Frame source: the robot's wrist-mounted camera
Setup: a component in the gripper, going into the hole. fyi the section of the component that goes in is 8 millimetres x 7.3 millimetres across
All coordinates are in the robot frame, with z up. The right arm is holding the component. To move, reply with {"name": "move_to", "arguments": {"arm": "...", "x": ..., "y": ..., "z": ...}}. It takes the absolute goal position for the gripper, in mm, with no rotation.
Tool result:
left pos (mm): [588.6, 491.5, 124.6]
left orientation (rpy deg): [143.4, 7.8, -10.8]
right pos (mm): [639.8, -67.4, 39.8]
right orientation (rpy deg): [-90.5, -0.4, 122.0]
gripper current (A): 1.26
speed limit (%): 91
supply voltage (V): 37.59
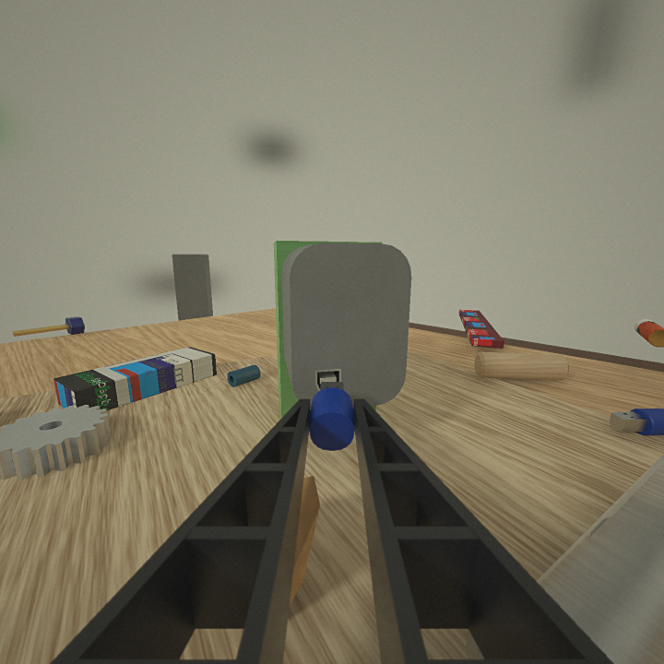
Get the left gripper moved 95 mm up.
{"name": "move_to", "arguments": {"arm": "left", "x": 588.6, "y": 491.5, "z": 219.6}}
